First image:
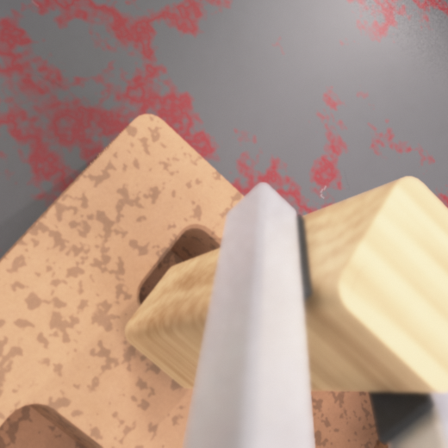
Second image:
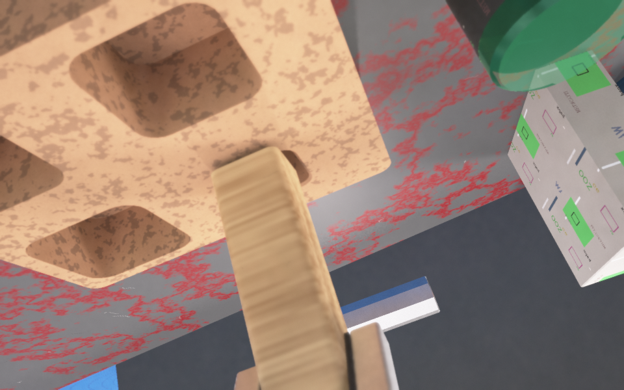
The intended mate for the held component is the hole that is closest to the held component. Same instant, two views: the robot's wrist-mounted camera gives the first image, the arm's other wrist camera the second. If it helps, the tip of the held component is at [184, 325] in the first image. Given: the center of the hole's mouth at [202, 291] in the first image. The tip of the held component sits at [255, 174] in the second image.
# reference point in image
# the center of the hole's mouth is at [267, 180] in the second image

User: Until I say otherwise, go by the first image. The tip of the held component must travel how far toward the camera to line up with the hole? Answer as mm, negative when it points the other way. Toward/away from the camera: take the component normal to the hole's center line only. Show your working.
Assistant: The first image: leading end at [184, 325], hole at [202, 291]
The second image: leading end at [255, 174], hole at [267, 180]
Let g be the gap along the axis, d the offset away from the first image's camera, and s the offset downward in the first image
s ≈ 7.8 mm
In the first image it looks -7.0 mm out along the axis: 0.42 g + 0.91 d - 0.04 s = -7.0
In the second image it looks -3.2 mm out along the axis: 0.87 g + 0.45 d - 0.21 s = -3.2
Solving: g = 2.6 mm, d = -8.6 mm
Final answer: -8.6
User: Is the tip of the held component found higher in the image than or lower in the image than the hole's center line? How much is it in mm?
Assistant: Lower, 7.8 mm
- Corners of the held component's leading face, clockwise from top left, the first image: [176, 259], [243, 317], [191, 394], [118, 333]
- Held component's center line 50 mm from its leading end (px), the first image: [276, 308]
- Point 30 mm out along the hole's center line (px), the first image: [252, 277]
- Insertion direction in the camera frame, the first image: [-0.49, 0.23, 0.84]
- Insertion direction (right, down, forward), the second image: [-0.28, -0.85, 0.45]
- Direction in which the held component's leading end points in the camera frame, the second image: [-0.28, -0.85, 0.45]
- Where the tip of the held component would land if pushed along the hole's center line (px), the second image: [253, 168]
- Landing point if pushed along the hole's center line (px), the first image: [180, 326]
